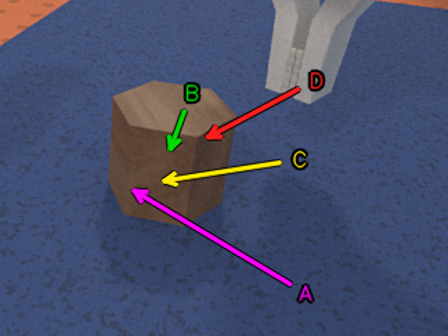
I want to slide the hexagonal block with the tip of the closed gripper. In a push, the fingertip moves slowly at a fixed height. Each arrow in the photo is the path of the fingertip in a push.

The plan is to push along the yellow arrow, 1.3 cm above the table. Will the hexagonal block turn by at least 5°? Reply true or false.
true
